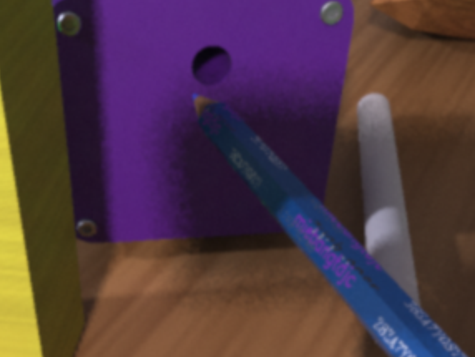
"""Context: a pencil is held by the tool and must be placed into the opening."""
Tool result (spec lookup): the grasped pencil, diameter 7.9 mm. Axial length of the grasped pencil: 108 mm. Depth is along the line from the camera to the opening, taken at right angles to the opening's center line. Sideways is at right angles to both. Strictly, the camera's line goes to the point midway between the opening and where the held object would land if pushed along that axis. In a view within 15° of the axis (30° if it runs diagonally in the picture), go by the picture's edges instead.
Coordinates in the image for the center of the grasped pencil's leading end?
[194, 95]

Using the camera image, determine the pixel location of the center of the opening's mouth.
[211, 65]

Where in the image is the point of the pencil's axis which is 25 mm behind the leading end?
[239, 146]

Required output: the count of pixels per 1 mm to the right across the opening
4.6

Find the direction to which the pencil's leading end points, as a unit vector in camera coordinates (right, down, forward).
[-0.31, -0.62, 0.73]

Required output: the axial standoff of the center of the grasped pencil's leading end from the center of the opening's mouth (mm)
6.0

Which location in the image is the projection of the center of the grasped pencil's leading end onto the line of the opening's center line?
[215, 76]

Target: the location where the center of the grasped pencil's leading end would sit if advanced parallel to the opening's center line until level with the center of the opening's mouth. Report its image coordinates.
[190, 84]

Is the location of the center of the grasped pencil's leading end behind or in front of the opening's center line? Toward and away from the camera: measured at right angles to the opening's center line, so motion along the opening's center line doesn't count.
Behind

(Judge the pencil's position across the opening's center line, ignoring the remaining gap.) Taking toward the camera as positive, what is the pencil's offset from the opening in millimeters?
-2.1 mm

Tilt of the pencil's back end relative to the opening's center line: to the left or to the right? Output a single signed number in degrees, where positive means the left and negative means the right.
-11.8

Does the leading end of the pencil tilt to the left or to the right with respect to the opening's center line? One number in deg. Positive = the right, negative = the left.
-11.8

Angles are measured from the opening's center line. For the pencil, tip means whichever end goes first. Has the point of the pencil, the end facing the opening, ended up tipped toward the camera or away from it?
Toward the camera

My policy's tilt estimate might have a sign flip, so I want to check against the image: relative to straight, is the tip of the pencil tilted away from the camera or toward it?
The tip is tilted toward the camera.

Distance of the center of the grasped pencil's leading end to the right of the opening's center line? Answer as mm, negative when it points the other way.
-5.7

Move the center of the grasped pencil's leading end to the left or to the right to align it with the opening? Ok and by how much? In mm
5.7 mm right

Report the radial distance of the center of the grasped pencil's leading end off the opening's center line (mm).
6.1
